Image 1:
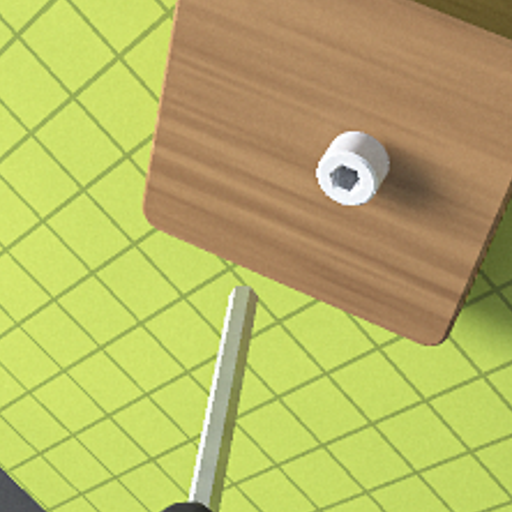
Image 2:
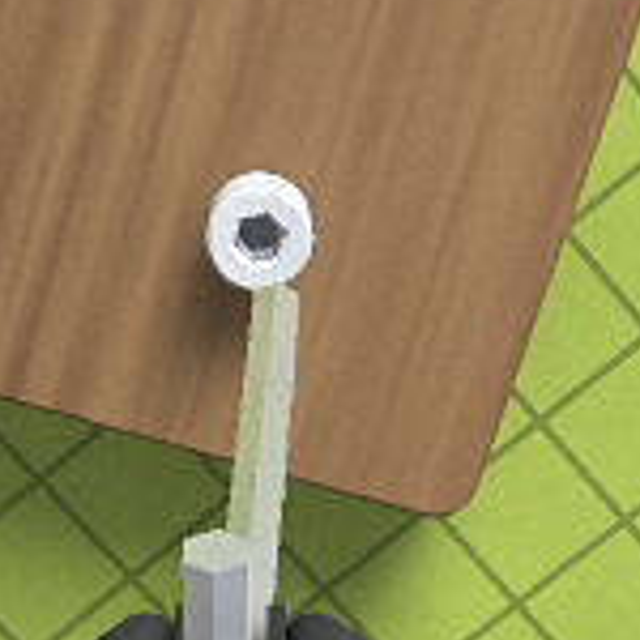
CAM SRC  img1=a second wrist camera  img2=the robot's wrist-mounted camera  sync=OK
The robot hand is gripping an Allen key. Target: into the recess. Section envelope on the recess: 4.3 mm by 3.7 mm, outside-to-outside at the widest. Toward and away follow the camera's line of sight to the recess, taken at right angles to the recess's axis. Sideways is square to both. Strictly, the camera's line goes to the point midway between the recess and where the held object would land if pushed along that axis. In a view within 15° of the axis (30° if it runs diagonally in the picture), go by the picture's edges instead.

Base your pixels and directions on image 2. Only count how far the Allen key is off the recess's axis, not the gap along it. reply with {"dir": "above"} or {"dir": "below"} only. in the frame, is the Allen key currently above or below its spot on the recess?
{"dir": "above"}

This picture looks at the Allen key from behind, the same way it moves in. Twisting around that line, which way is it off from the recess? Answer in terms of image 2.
Counterclockwise.

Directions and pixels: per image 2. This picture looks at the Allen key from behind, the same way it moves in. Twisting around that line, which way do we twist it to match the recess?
Clockwise.

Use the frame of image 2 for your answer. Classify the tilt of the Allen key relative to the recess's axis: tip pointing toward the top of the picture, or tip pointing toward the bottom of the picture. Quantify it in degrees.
15° up

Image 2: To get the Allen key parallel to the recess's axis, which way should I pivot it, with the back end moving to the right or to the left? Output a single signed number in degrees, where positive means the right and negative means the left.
+4

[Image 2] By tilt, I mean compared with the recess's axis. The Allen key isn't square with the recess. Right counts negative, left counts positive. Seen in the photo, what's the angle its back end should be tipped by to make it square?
-4°
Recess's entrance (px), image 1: (346, 180)
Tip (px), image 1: (244, 294)
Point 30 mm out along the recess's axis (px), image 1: (264, 310)
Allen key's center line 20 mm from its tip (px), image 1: (222, 409)
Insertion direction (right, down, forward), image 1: [0.41, -0.68, 0.61]
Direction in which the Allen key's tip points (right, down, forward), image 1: [0.15, -0.76, 0.63]
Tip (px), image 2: (276, 302)
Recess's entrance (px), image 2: (259, 241)
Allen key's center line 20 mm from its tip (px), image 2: (260, 461)
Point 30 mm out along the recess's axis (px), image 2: (263, 348)
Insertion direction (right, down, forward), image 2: [0.00, -0.35, 0.94]
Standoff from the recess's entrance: 28.9 mm
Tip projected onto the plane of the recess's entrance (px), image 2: (271, 204)
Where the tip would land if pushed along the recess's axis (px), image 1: (324, 171)

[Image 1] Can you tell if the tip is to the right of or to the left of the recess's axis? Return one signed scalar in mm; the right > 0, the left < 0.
-3.2

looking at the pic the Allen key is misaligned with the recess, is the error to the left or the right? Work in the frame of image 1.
to the left
